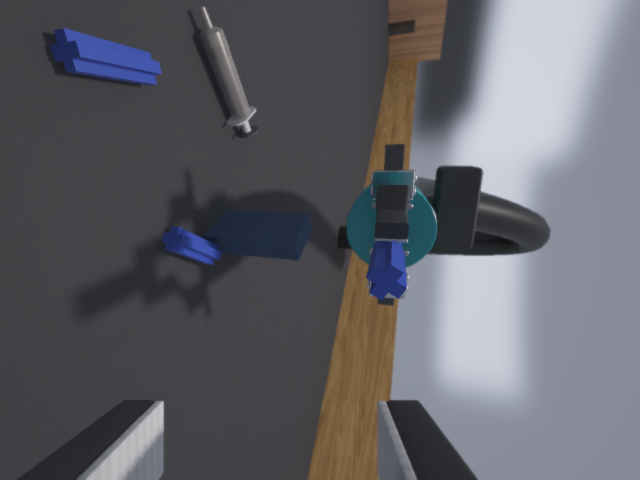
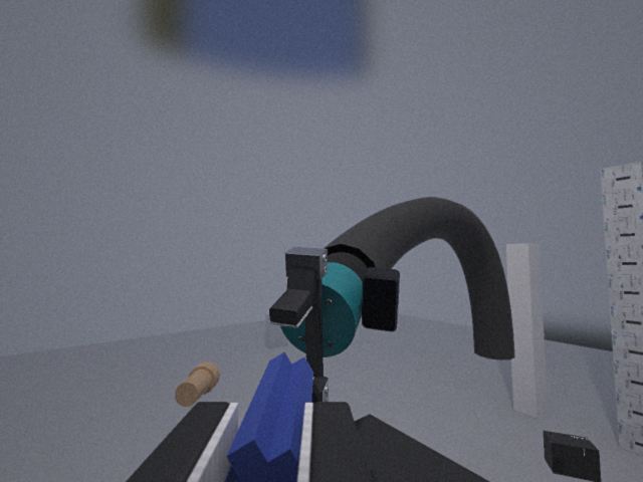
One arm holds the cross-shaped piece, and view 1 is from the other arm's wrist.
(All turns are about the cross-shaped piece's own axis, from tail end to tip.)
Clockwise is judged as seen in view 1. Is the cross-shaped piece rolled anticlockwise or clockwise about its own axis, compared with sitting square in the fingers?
Clockwise
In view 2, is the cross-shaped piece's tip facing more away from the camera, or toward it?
Away
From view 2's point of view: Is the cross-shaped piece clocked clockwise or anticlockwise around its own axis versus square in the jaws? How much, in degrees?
Anticlockwise, 30.8°
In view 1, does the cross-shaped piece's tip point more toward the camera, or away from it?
Toward
